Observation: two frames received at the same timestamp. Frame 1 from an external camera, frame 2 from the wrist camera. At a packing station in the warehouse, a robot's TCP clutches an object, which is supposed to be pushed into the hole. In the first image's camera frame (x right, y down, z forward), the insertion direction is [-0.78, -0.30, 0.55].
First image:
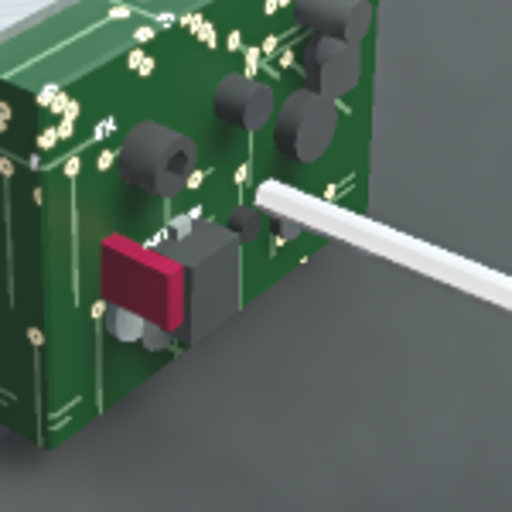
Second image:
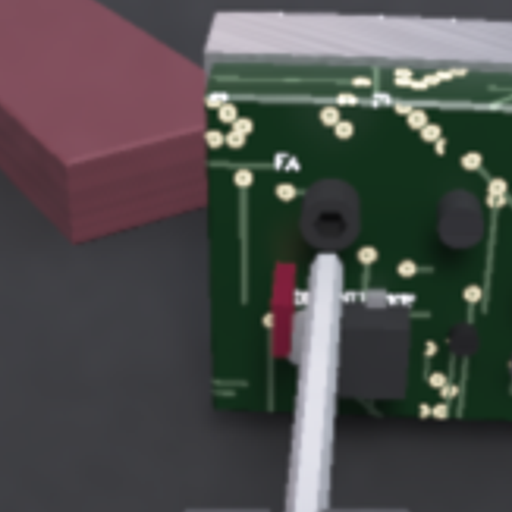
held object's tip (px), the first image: (263, 194)
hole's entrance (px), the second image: (330, 225)
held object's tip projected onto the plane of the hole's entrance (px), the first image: (175, 155)
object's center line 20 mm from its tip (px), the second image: (317, 376)
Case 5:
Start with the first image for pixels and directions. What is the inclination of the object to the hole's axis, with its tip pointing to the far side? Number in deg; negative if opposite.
2.3
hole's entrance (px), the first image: (176, 167)
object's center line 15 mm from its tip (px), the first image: (392, 248)
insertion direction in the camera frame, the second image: [0.06, -0.58, 0.82]
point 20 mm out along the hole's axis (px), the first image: (341, 241)
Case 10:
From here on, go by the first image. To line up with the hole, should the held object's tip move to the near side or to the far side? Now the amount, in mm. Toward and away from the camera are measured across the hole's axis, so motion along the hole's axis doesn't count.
far side, 1.0 mm
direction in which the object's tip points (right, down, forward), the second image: [0.08, -0.54, 0.84]
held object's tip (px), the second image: (327, 265)
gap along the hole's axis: 10.9 mm
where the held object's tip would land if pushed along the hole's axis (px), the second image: (329, 213)
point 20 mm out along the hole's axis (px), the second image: (325, 328)
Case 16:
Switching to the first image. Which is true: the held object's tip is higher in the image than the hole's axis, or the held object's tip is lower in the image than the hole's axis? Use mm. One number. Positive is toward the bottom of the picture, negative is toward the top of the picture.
-1.0
